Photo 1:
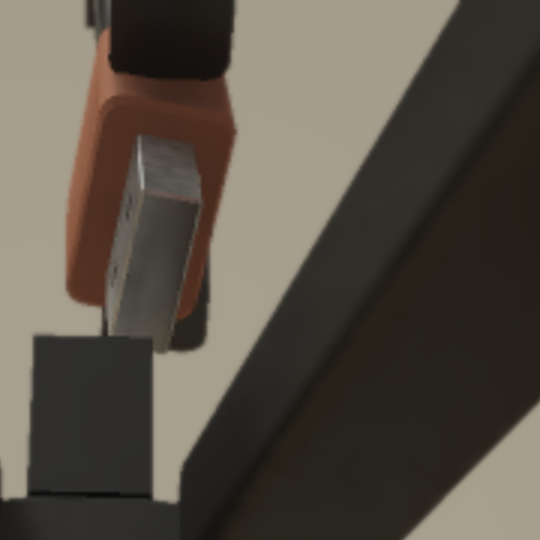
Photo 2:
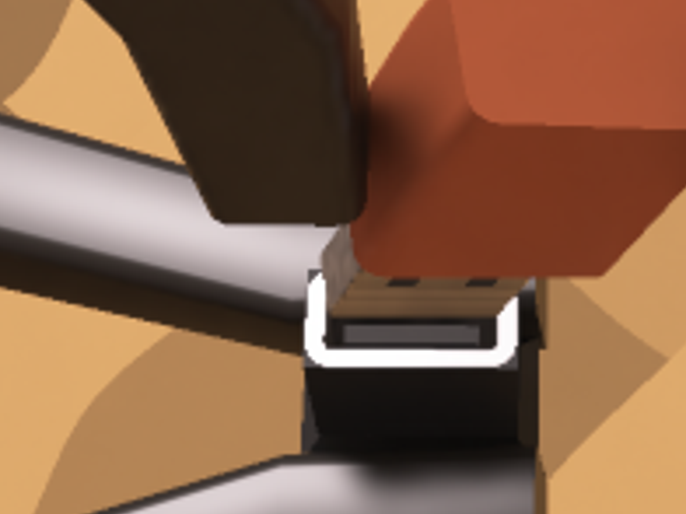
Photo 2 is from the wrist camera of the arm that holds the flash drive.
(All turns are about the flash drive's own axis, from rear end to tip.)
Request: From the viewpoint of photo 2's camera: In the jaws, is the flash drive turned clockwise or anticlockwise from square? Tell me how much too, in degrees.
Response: 10° anticlockwise
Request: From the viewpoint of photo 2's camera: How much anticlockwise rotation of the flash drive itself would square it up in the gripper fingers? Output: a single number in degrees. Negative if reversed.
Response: -10
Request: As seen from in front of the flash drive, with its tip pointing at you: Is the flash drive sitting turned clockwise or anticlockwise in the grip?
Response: clockwise
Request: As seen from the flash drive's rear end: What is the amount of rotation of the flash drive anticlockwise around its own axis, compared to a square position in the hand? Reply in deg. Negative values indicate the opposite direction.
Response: 10
